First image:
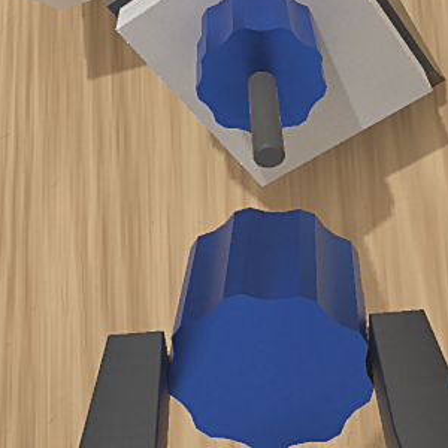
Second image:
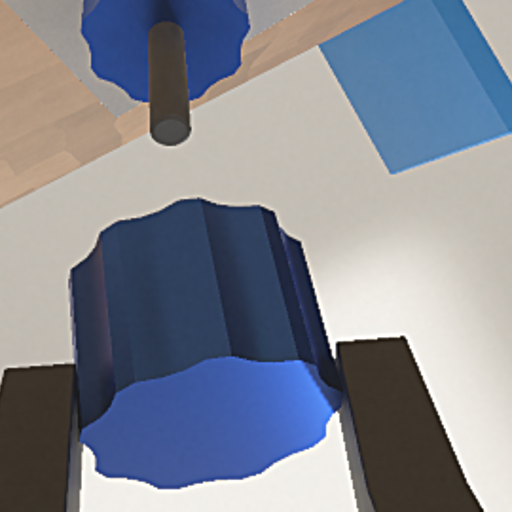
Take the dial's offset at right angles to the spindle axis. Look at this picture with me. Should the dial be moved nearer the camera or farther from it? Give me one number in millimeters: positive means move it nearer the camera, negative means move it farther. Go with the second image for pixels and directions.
-1.7 mm

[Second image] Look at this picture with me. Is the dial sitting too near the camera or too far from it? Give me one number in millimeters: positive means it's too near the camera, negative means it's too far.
+1.7 mm

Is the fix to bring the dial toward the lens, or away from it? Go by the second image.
Away from the lens, 1.7 mm.

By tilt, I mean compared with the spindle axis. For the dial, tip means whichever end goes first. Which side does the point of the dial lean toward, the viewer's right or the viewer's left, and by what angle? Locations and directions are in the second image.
The viewer's left, 6°

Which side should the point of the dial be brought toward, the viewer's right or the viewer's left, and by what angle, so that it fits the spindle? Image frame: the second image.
The viewer's right, 6°

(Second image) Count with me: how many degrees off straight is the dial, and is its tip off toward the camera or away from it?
9 degrees, toward the camera.

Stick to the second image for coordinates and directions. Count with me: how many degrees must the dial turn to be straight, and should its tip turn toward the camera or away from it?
9 degrees, away from the camera.

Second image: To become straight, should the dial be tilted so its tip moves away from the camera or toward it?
It should be tilted so its tip moves away from the camera.

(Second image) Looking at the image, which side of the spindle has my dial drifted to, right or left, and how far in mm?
Right, 1.2 mm

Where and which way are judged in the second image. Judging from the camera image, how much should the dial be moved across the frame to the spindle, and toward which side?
1.2 mm toward the left
